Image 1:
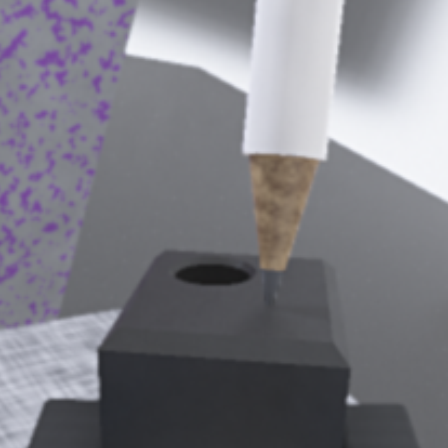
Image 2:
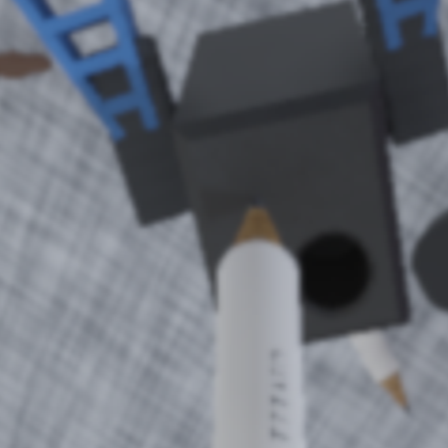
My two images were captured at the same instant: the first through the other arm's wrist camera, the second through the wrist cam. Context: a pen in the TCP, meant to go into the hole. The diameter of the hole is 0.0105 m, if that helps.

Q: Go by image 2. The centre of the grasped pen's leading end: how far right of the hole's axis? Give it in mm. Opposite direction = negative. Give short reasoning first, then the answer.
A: Leading end at (257, 200), hole at (333, 275)
Gap along the axis ≈ 0.3 mm
Pushed straight in, it lands at (257, 200)
Its miss has a component of 72.1 px left
Scale that way ≈ 7.33 px/mm
Offset = 72.1 / 7.33 = 9.8 mm
Answer: -9.8
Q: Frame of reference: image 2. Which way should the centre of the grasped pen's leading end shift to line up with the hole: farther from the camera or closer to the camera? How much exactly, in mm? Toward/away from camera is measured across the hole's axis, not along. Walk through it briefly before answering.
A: Image 2: leading end at (257, 200), hole at (333, 275)
Image 1: leading end at (269, 304), hole at (212, 270)
Let g be the gap along the axis, d the offset away from image 2's camera, and s the offset to the right in image 2
s ≈ -9.8 mm
In image 2 it looks -10.7 mm out along the axis: 0.33 g + 0.94 d + 0.08 s = -10.7
In image 1 it looks -4.0 mm out along the axis: 0.94 g + 0.32 d + 0.08 s = -4.0
Solving: g = 0.2 mm, d = -10.6 mm
Answer: farther, 10.6 mm
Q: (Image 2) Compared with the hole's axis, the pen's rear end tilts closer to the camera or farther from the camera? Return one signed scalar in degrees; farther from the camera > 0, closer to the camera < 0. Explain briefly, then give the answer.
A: Leading end at (257, 200)
30 mm back along its center line: (258, 338)
If it were straight, that would be at (254, 278)
The difference has a component of 62.6 px farther from the camera
At about 8.6 px/mm, that's 62.6 / 8.6 = 7.3 mm
Its rear end leans asin(7.3 / 30) = 14° that way, so its leading end points closer to the camera
Answer: 14
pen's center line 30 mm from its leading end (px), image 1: (294, 49)
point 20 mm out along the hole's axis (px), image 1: (216, 123)
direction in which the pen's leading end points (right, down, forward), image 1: [-0.09, 0.99, 0.13]
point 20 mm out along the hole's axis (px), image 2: (340, 330)
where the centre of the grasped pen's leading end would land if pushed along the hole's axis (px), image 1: (268, 306)
